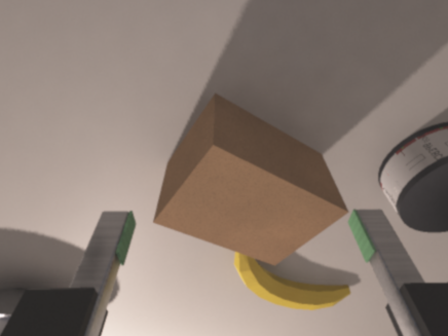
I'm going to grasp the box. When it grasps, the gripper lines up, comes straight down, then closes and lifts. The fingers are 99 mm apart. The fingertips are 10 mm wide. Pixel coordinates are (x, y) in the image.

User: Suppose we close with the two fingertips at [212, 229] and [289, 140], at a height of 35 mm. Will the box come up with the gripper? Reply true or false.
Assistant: true
